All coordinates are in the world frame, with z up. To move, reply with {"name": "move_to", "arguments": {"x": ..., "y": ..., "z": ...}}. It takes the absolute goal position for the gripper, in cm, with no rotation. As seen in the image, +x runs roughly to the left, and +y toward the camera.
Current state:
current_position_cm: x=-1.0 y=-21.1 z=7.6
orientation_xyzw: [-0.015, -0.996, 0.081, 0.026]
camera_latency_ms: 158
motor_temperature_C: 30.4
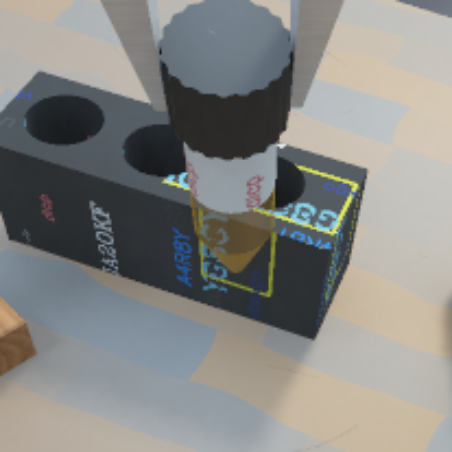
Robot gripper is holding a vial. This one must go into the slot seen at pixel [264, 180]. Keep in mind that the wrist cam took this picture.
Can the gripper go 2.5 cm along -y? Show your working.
Now at x=-1.0 y=-21.1 z=7.6
Move by x=0.0 y=-2.5 z=0.0
x: -1.0 + 0.0 = -1.0
y: -21.1 - 2.5 = -23.6
z: 7.6 + 0.0 = 7.6
=> {"name": "move_to", "arguments": {"x": -1.0, "y": -23.6, "z": 7.6}}
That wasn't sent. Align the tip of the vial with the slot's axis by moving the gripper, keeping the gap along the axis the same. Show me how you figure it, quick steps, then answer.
Now at x=-1.0 y=-21.1 z=7.6
Move by x=-0.9 y=-2.9 z=0.0
x: -1.0 - 0.9 = -1.9
y: -21.1 - 2.9 = -24.0
z: 7.6 + 0.0 = 7.6
=> {"name": "move_to", "arguments": {"x": -1.9, "y": -24.0, "z": 7.6}}
